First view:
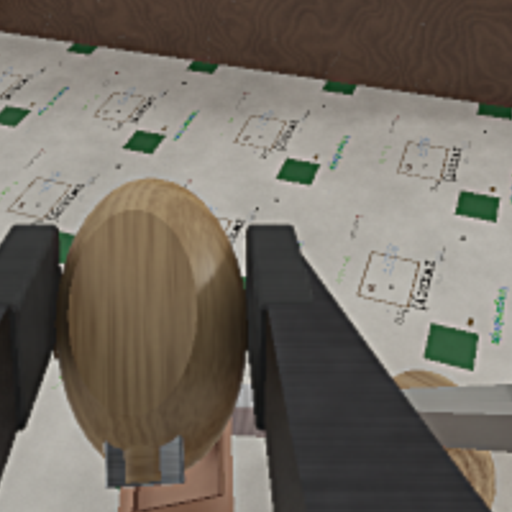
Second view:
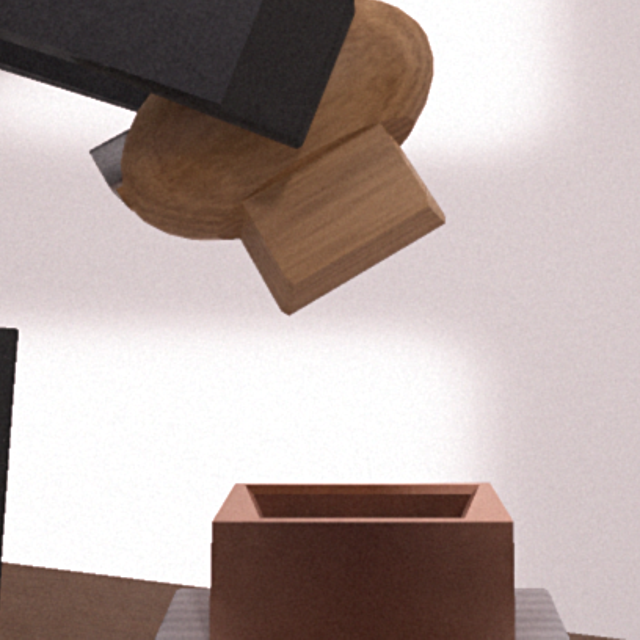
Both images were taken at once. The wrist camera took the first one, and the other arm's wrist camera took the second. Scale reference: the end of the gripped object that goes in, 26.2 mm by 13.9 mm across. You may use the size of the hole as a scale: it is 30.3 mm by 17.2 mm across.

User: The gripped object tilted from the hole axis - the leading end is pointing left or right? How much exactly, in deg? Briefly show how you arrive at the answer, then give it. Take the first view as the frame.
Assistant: Leading end at (187, 339)
30 mm back along its center line: (139, 311)
If it were straight, that would be at (185, 219)
The difference has a component of 47.5 px left
At about 6.29 px/mm, that's 47.5 / 6.29 = 7.6 mm
Its tail end leans asin(7.6 / 30) = 15° that way, so its leading end points right
Answer: Right, 15°

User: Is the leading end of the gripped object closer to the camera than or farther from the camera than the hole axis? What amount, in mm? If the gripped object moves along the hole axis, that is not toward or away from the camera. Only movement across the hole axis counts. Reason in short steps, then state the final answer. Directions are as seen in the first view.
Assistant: The first view: leading end at (187, 339), hole at (178, 438)
The second view: leading end at (365, 257), hole at (362, 500)
Let g be the gap along the axis, d the offset away from the first view's camera, and s the offset to the right in the first view
s ≈ 2.4 mm
In the first view it looks 17.3 mm out along the axis: 0.54 g + 0.84 d - 0.01 s = 17.3
In the second view it looks 30.2 mm out along the axis: 0.98 g + 0.01 d - 0.21 s = 30.2
Solving: g = 31.3 mm, d = 0.5 mm
Answer: Farther, 0.5 mm

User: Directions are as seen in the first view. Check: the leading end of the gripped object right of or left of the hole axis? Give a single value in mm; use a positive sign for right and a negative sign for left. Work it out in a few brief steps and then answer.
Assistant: Leading end at (187, 339), hole at (178, 438)
Gap along the axis ≈ 31.5 mm
Pushed straight in, it lands at (189, 437)
Its miss has a component of 11.4 px right
Scale that way ≈ 4.75 px/mm
Offset = 11.4 / 4.75 = 2.4 mm
Answer: 2.4

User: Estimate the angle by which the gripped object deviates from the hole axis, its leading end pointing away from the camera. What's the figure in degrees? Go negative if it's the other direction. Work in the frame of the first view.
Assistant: 31
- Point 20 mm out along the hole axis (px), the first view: (176, 379)
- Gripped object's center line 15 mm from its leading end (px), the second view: (309, 165)
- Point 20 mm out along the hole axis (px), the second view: (362, 344)
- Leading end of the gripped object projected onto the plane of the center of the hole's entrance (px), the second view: (365, 504)
